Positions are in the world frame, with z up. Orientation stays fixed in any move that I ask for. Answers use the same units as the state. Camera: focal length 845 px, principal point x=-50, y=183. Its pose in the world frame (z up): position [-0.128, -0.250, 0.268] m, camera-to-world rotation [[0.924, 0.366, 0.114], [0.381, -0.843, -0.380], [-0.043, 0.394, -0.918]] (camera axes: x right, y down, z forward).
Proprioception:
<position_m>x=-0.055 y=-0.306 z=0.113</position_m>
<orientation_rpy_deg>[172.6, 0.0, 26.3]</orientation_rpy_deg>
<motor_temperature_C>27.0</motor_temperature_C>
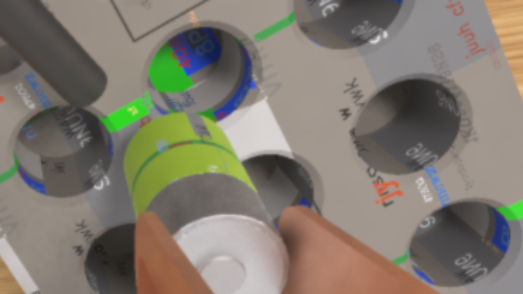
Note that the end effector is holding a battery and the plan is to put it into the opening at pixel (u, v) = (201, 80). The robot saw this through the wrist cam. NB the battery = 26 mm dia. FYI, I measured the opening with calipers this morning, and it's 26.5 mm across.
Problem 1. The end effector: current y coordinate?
-0.306 m
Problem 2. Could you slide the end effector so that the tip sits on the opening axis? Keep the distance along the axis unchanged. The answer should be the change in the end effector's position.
x=0.001 y=0.018 z=0.000
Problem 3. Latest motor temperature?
27.0 C
